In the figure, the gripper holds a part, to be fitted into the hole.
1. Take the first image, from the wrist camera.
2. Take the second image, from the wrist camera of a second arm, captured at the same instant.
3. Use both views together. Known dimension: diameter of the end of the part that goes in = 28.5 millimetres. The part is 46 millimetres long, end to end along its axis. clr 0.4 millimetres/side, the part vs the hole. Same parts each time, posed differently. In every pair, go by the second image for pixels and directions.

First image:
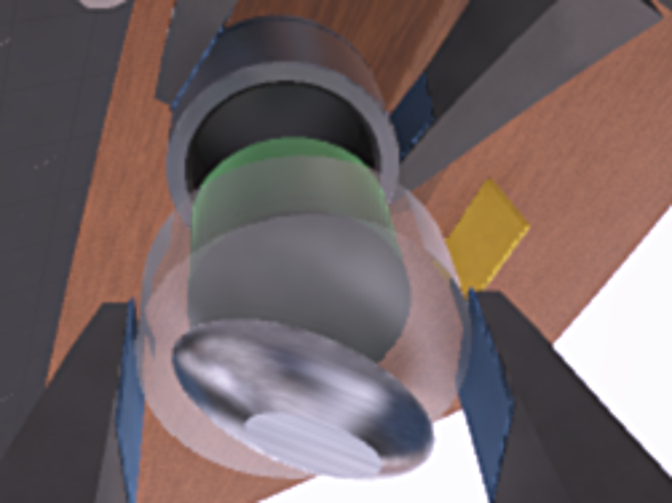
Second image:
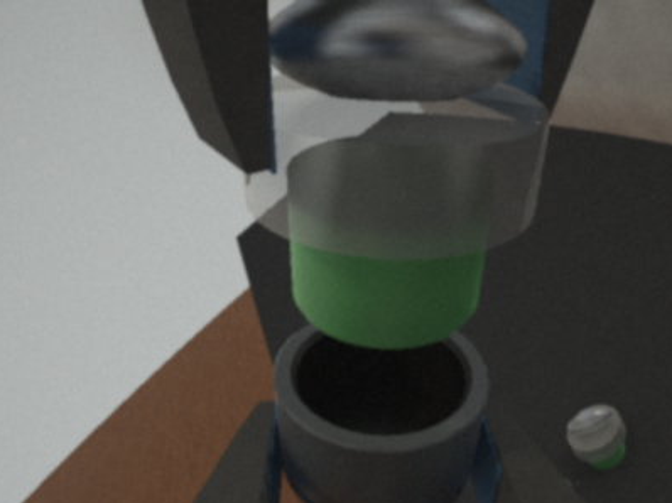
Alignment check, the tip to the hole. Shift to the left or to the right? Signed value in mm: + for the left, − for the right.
0
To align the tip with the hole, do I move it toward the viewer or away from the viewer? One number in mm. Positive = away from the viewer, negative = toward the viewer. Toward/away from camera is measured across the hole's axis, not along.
0
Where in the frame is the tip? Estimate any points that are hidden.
(385, 293)
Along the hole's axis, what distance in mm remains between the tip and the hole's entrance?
15 mm

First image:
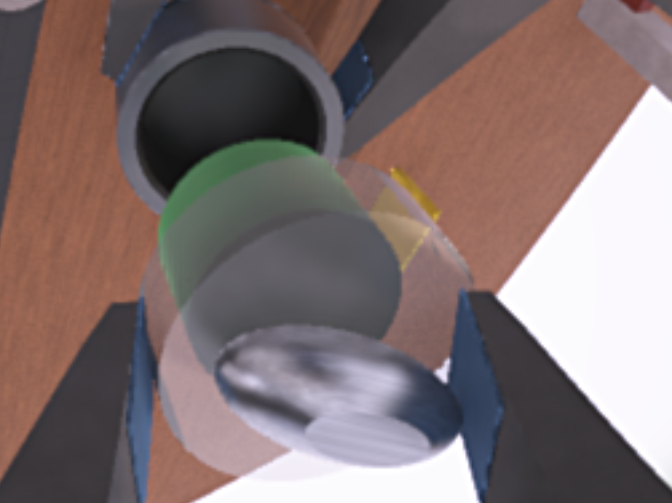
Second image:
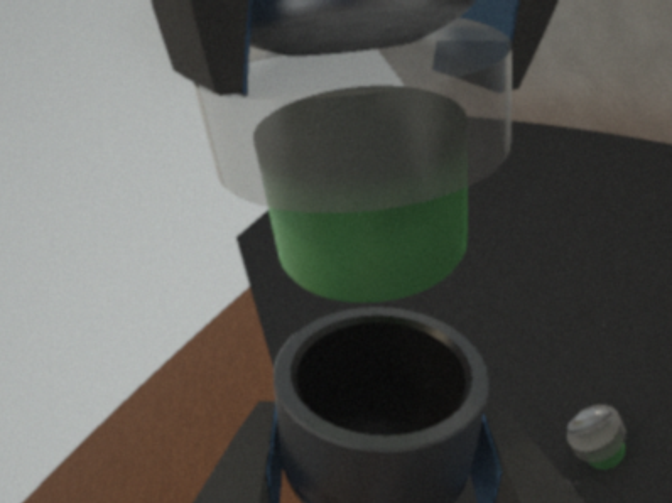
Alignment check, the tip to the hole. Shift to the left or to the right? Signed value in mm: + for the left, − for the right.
-2
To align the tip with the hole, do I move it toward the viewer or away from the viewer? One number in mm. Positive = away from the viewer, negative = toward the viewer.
-3
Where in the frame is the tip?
(373, 246)
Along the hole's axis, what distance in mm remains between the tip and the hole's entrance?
22 mm

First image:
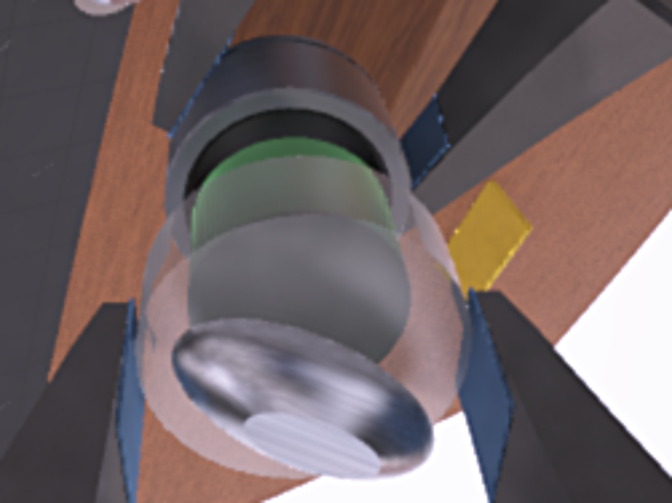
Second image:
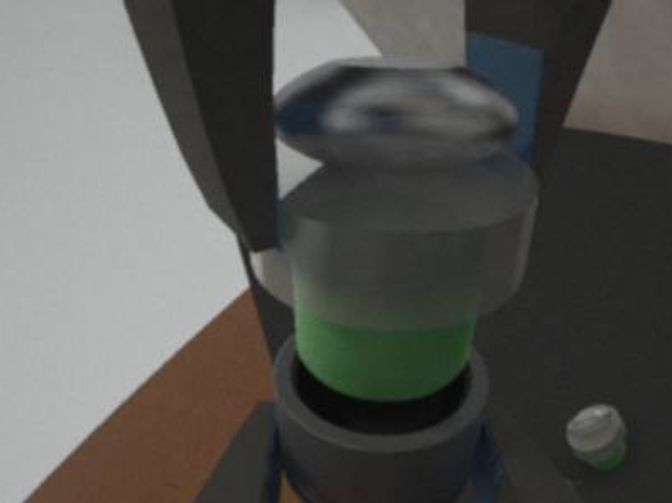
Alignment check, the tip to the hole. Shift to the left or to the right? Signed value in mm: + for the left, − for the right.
0
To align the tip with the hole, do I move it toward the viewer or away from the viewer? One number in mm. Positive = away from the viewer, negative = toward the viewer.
0
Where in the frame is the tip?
(383, 344)
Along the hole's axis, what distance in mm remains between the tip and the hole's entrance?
5 mm
